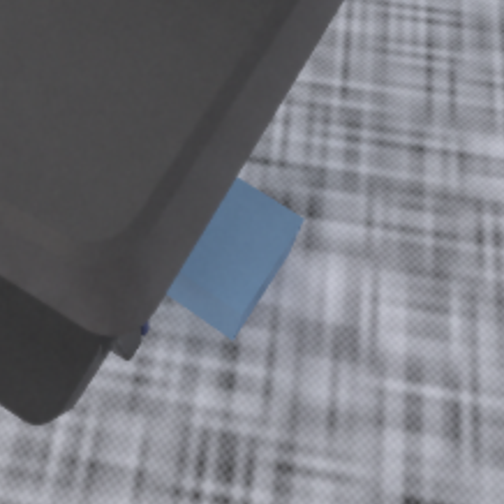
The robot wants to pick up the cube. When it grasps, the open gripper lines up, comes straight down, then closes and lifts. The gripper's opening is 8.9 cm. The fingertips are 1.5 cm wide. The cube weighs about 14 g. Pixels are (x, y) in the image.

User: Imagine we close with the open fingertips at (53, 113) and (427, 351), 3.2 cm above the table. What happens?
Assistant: The fingers miss it, and close on air.
